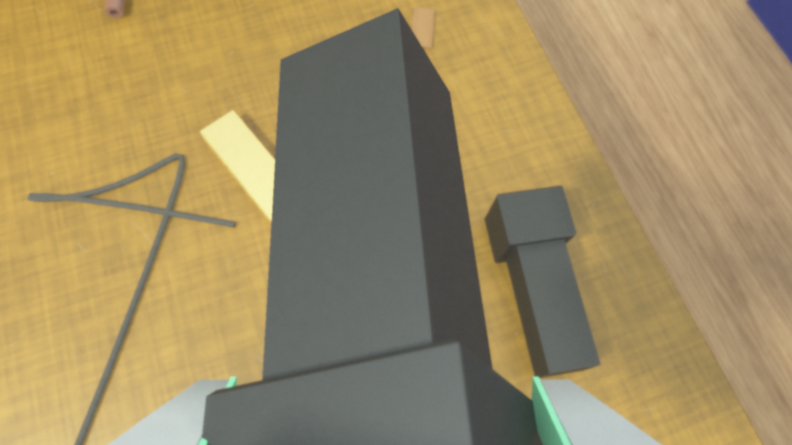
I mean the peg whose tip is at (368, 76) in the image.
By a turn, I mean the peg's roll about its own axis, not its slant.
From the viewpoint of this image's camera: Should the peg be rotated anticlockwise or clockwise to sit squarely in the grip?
Clockwise
